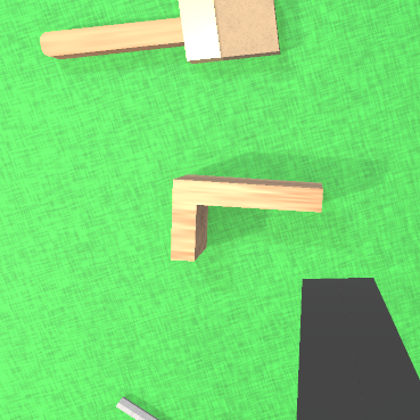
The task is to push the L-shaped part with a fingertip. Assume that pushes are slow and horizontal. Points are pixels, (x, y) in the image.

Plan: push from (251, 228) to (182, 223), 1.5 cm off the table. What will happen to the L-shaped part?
It slides, and turns clockwise by about 10° (seen from above).
